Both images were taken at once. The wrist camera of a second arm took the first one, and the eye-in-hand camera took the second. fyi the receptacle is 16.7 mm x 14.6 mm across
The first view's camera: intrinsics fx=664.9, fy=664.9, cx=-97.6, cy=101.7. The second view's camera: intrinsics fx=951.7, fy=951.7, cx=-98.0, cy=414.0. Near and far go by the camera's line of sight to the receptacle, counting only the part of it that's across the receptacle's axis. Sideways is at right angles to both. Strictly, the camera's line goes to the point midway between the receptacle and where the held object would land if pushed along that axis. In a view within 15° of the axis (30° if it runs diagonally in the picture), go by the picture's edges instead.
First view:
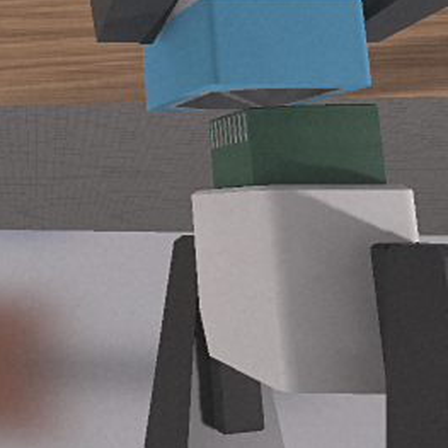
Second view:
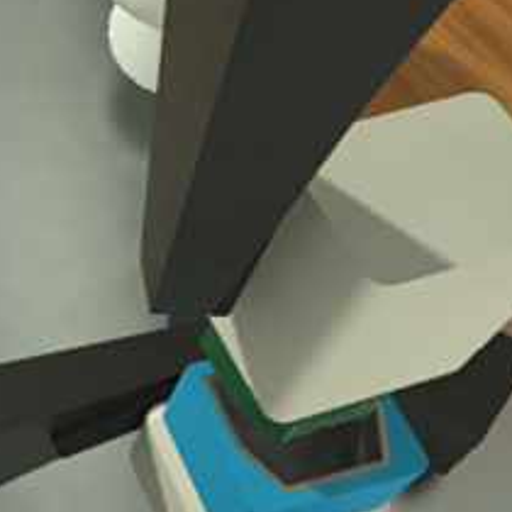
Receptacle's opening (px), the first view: [246, 99]
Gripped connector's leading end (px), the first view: [281, 114]
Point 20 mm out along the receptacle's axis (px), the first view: [259, 254]
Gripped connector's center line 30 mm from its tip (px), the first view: [303, 353]
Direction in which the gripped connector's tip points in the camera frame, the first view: [0.00, -0.99, 0.16]
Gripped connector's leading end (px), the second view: [291, 376]
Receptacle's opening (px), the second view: [304, 416]
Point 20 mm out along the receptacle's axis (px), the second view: [385, 318]
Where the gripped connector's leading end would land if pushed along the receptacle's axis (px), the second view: [285, 384]
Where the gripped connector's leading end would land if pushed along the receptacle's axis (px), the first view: [279, 99]

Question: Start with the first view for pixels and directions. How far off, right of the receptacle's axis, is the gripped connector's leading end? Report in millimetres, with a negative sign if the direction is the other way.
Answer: 4

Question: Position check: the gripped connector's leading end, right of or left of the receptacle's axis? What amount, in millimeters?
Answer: Right, 4 mm
